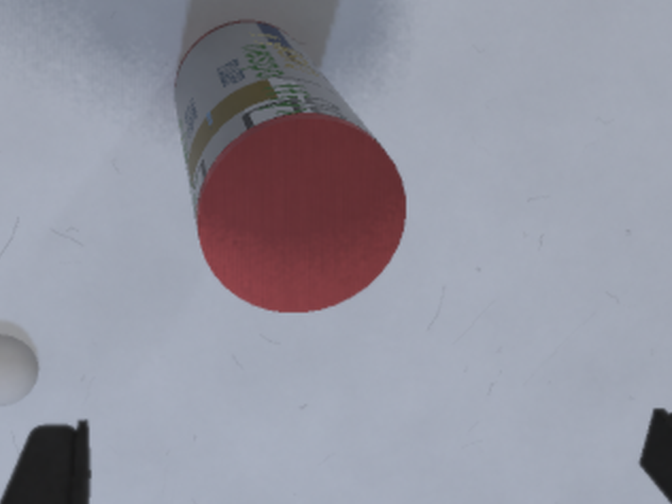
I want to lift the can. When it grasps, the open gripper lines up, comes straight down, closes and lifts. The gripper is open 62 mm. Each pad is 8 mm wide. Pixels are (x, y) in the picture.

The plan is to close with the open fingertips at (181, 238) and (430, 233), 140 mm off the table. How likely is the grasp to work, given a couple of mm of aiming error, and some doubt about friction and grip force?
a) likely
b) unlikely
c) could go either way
b
